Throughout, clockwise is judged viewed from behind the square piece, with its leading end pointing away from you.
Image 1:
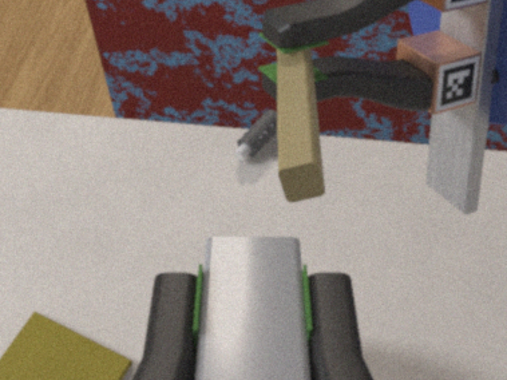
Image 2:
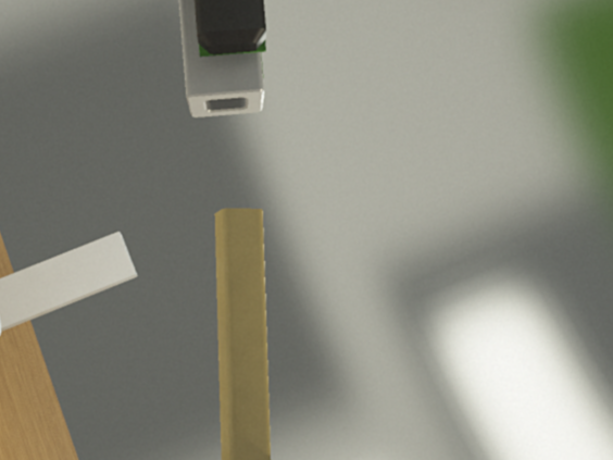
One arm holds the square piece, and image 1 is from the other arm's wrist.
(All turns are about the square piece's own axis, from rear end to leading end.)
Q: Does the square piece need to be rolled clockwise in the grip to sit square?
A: no
